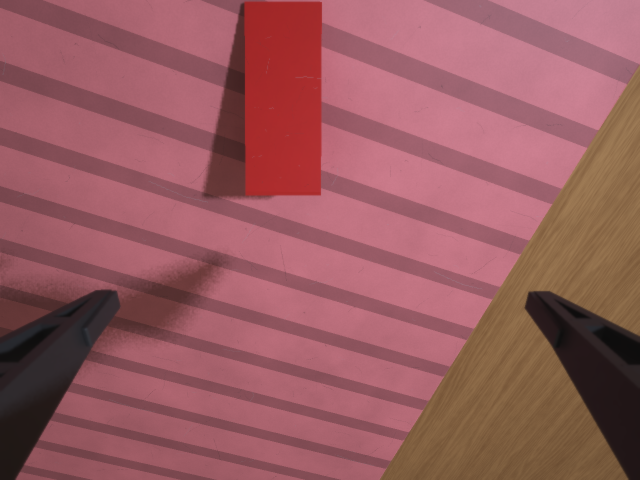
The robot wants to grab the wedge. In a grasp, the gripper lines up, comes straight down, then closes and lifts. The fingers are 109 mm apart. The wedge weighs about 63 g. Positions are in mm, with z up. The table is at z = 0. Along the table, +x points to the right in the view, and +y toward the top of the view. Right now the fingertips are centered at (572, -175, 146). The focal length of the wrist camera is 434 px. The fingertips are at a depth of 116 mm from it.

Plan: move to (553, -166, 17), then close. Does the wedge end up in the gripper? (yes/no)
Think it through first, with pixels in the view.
Open fingertips: (182, 147) and (389, 147)
Their height above the table: 17 mm
Way in: clear.
The fingers overlap it by 16 mm from their tips.
Width at the pads: 37 mm
Once gripped, the pads press on it head-on.
Weight: about 63 g
Center of mass: (285, 122), 13 mm horizontally from the middle of where it's gripped
The pads can hold that.
Answer: yes
